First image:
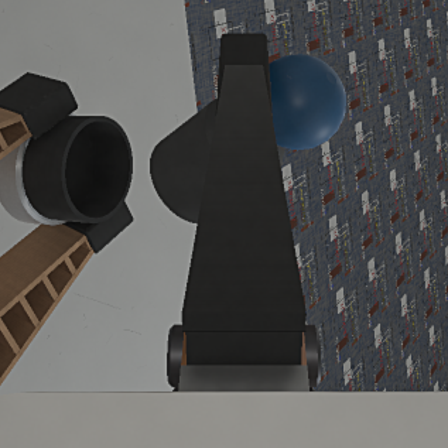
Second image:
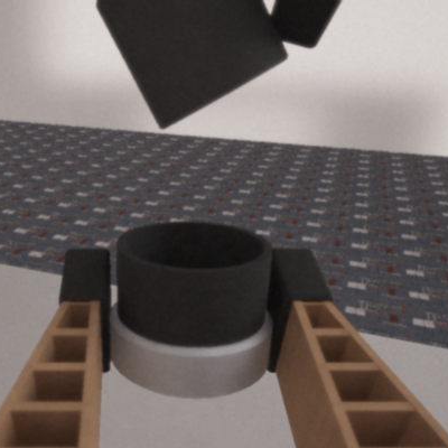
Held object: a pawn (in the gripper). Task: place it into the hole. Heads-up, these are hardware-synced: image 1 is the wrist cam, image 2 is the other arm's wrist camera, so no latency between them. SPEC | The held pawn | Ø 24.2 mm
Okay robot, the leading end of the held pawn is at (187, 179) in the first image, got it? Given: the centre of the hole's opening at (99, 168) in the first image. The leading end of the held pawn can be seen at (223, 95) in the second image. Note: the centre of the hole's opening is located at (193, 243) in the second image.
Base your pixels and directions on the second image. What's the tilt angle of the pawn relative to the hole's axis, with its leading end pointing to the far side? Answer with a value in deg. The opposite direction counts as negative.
-4

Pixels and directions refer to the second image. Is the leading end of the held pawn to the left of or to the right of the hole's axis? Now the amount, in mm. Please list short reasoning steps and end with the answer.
Leading end at (223, 95), hole at (193, 243)
Gap along the axis ≈ 26.1 mm
Pushed straight in, it lands at (214, 239)
Its miss has a component of 20.5 px right
Scale that way ≈ 5.37 px/mm
Offset = 20.5 / 5.37 = 3.8 mm
Answer: 3.8 mm right

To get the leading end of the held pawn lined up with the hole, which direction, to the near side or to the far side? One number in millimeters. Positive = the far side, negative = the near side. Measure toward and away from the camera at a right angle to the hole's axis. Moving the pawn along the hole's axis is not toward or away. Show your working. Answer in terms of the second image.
The second image: leading end at (223, 95), hole at (193, 243)
The first image: leading end at (187, 179), hole at (99, 168)
Let g be the gap along the axis, d the offset away from the second image's camera, and s the offset to the right in the second image
s ≈ 3.8 mm
In the second image it looks 25.5 mm out along the axis: 0.95 g + 0.32 d - 0.01 s = 25.5
In the first image it looks 1.8 mm across the axis (down is positive): -0.55 d + 0.84 s = 1.8
Solving: g = 26.0 mm, d = 2.5 mm
Answer: -2.5

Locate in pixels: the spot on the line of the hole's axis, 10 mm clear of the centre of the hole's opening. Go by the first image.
(128, 170)

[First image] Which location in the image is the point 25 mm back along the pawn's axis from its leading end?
(250, 135)

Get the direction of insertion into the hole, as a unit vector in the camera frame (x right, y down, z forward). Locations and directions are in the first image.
[-0.86, 0.05, 0.51]

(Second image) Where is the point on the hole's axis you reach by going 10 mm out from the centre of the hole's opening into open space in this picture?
(195, 190)

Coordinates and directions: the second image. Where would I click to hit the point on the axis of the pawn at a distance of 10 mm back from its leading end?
(196, 41)

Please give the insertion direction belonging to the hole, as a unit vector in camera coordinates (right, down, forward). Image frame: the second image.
[0.00, 0.93, 0.37]

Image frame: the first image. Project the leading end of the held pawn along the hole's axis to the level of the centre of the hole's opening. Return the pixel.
(109, 175)
